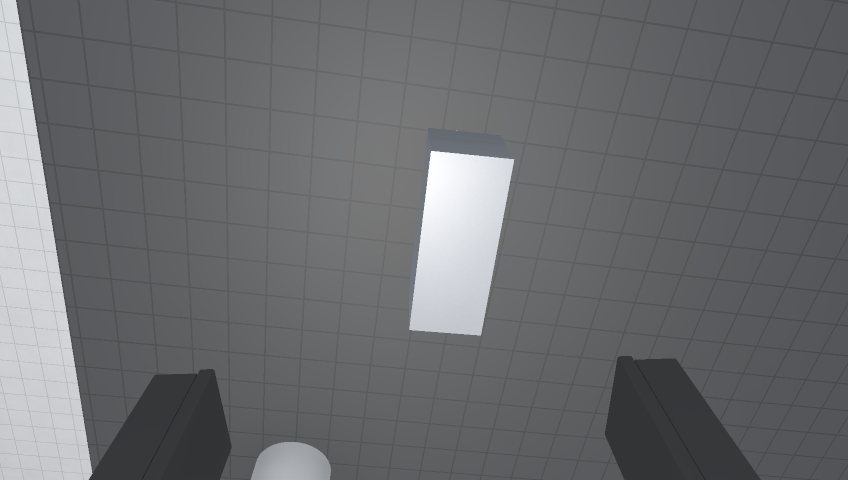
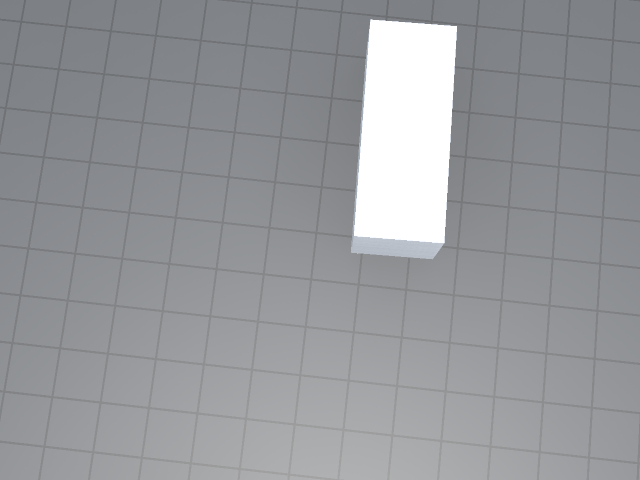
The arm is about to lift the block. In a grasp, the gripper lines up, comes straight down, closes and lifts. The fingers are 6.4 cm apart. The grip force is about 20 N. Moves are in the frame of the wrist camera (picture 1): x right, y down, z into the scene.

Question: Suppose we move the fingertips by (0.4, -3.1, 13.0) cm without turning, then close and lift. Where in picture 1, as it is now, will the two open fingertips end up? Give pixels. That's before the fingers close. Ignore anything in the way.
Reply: (352, 232) and (511, 228)

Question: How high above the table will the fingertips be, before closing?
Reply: 0.2 cm

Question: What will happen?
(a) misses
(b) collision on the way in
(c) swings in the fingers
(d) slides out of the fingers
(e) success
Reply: e

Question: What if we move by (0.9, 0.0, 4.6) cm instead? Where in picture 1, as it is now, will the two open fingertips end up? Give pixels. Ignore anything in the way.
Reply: (326, 351) and (581, 343)
